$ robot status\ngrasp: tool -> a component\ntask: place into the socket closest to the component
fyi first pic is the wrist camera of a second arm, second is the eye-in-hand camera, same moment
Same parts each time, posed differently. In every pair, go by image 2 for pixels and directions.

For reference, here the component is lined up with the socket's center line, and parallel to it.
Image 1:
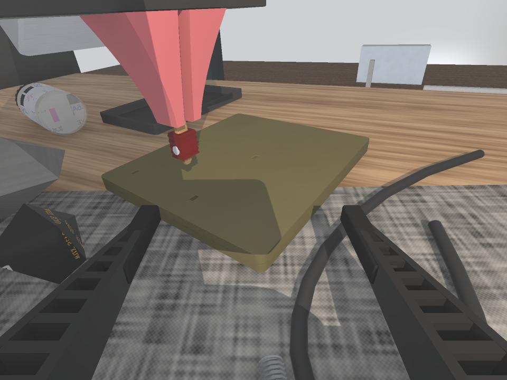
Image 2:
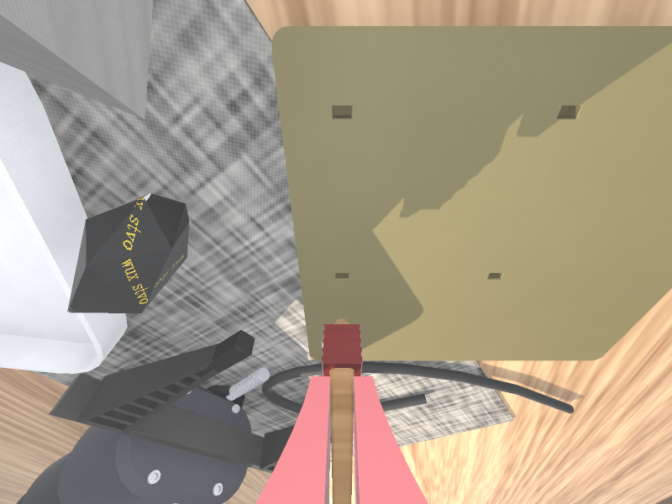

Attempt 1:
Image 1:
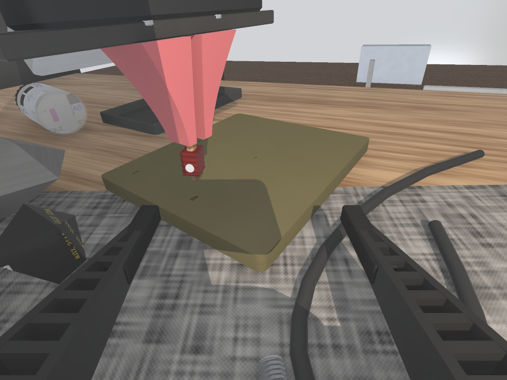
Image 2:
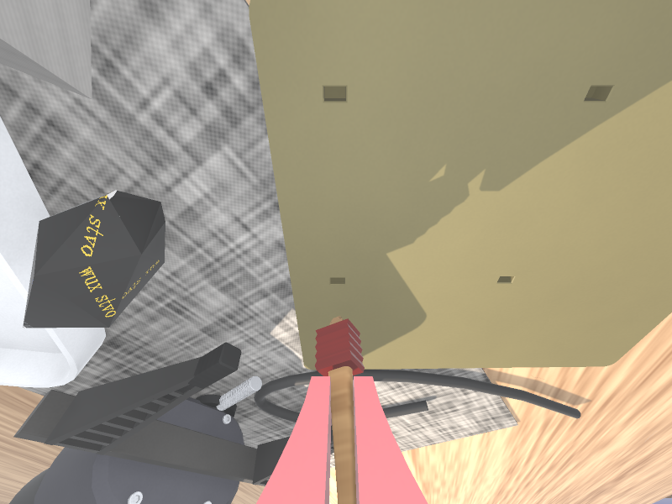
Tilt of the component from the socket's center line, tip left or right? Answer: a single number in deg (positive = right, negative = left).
-2

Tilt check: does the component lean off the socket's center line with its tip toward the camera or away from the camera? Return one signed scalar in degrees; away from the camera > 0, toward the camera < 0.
-2

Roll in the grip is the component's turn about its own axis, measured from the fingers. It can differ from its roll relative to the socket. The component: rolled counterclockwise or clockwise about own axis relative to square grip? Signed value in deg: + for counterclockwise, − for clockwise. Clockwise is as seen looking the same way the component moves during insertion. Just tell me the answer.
27
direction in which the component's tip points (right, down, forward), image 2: [-0.06, -0.64, 0.76]
